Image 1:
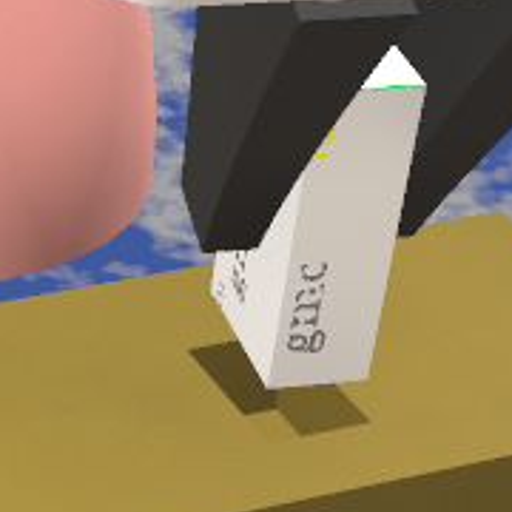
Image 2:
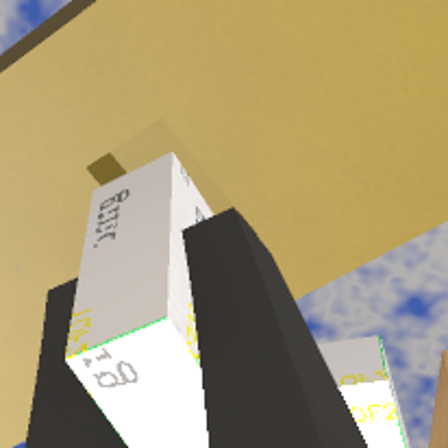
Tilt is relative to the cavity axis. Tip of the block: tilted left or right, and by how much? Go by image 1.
Left by 3°
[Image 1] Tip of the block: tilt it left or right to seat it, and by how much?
Right by 3°
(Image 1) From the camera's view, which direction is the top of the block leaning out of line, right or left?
Right
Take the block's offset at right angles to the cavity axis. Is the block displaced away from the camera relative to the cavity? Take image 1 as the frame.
No
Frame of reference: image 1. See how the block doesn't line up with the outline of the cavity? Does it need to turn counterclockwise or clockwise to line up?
counterclockwise
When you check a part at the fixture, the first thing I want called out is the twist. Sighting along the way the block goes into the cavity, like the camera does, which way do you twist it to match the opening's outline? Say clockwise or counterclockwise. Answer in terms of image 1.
counterclockwise
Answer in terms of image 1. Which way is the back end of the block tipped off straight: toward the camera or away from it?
The back end is tipped toward the camera.
